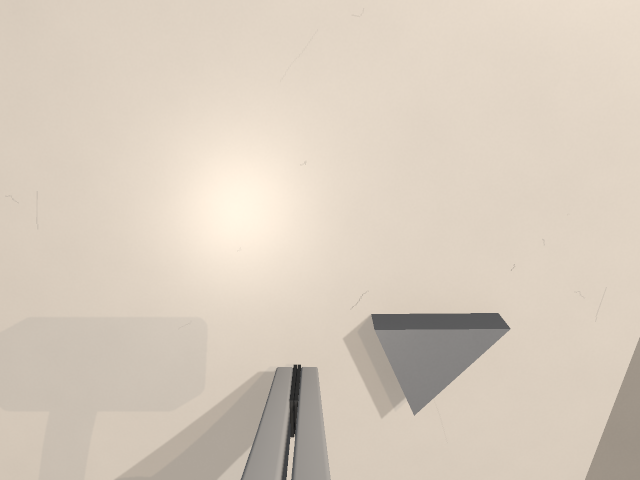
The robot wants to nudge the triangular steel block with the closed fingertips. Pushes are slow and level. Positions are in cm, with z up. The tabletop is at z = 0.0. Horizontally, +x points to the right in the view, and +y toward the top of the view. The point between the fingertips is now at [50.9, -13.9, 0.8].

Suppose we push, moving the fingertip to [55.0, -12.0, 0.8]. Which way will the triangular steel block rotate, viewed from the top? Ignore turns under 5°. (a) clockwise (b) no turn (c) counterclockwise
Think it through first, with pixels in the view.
The push goes from [297, 380] to [420, 331].
In the view, it goes mostly right.
The center of mass is at [429, 350].
The push's line passes above the center of mass.
Pushing right, above the center of mass, turns it clockwise.
Answer: a
